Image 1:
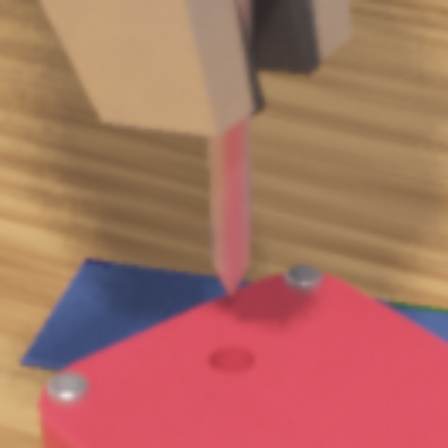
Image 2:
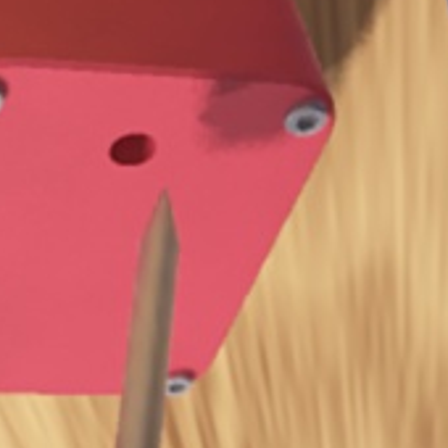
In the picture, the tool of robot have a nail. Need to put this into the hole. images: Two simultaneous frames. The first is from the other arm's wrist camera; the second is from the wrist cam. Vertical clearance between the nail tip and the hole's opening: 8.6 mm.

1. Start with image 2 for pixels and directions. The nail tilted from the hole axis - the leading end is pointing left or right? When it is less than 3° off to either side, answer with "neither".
right
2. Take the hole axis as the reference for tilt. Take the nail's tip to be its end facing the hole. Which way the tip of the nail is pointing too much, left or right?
It points too much to the right.
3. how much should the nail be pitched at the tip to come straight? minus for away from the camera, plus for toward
-8.7°
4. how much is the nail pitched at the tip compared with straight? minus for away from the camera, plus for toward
+8.7°
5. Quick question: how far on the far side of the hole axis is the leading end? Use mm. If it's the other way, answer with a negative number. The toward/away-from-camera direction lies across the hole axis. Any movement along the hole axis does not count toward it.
-1.4
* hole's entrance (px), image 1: (232, 359)
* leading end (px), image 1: (231, 293)
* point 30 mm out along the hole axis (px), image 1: (230, 158)
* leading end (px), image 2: (165, 189)
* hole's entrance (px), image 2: (132, 149)
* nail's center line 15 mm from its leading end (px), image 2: (153, 303)
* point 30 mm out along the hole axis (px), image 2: (179, 349)
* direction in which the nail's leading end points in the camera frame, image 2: [0.15, -0.85, 0.50]
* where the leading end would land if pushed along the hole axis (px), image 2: (152, 137)
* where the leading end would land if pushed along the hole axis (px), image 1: (231, 346)
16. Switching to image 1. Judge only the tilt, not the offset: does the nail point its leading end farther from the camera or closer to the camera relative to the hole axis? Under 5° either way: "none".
farther
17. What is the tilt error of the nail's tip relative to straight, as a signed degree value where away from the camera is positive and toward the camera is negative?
+19.1°
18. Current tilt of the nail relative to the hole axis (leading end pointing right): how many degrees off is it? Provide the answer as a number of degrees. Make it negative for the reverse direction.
0.0
